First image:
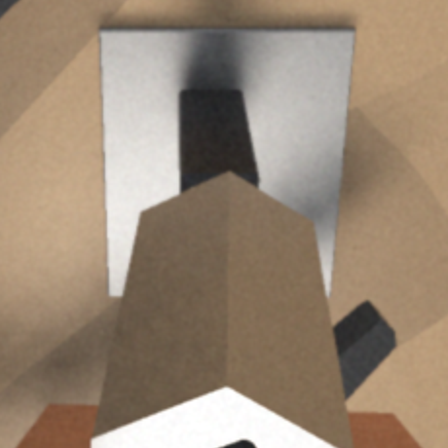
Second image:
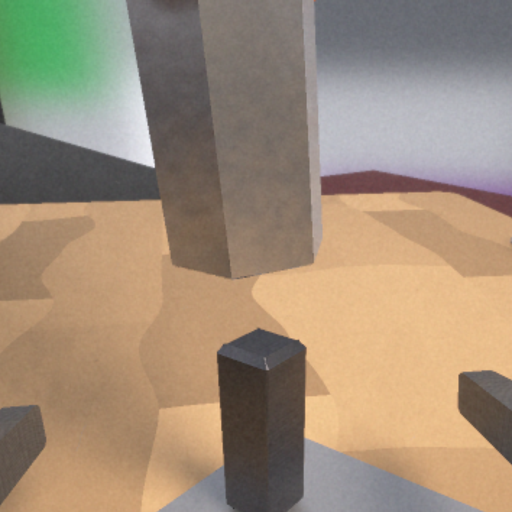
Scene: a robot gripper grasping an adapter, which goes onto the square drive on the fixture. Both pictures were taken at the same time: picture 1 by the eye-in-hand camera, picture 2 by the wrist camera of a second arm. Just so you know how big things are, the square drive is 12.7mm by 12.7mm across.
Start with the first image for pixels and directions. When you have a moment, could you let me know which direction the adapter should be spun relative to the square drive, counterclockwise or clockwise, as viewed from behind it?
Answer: Clockwise

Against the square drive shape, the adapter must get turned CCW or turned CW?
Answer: CW

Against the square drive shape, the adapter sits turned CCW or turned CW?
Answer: CCW

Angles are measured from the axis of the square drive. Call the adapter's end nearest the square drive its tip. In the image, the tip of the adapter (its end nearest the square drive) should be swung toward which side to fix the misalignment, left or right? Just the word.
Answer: left

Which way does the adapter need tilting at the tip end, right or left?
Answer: Left

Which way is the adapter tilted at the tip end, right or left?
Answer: Right

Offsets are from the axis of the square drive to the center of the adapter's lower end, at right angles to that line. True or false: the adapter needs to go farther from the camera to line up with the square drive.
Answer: True

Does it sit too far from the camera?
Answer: No.

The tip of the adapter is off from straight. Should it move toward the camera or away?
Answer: toward
